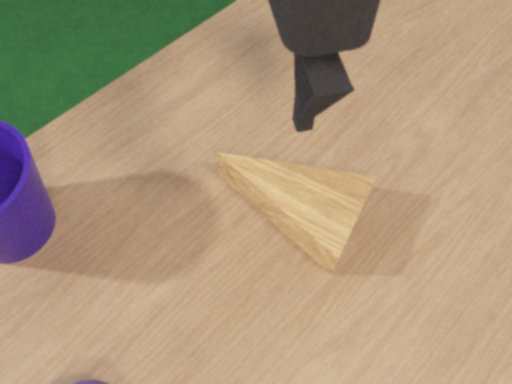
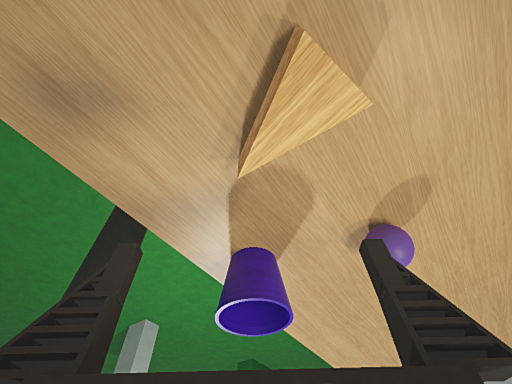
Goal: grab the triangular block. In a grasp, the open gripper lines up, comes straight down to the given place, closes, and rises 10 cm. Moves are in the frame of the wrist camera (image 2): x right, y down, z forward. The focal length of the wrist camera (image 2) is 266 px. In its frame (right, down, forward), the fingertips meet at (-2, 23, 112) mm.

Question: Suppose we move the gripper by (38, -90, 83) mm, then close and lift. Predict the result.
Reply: It's held firmly, and lifts cleanly.

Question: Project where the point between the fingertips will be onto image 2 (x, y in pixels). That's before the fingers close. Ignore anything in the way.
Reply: (304, 100)

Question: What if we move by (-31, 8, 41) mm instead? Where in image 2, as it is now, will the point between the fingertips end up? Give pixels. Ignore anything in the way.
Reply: (199, 245)

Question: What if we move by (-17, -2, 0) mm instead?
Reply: (211, 242)

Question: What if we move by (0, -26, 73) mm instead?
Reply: (253, 187)

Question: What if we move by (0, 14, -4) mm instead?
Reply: (251, 283)

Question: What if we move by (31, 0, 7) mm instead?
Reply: (320, 243)

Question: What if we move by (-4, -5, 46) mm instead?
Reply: (246, 222)

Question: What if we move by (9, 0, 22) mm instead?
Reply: (270, 237)
